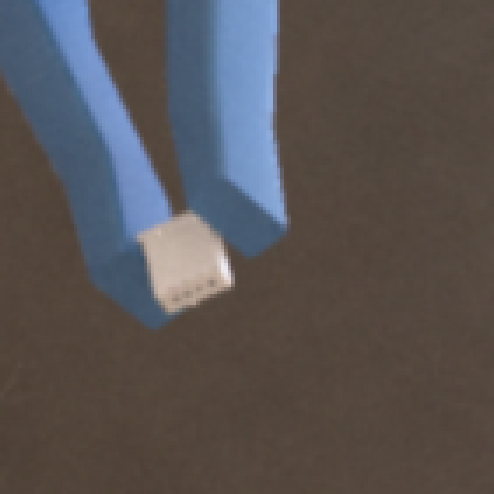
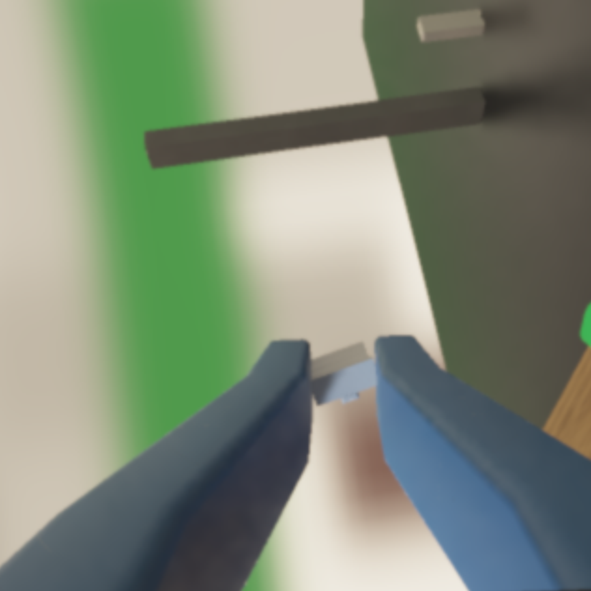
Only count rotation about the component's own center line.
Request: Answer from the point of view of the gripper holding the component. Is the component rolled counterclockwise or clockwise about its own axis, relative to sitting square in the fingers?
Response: counterclockwise
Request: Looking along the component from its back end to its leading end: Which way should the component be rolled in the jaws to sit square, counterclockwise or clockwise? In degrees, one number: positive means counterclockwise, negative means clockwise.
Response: -17
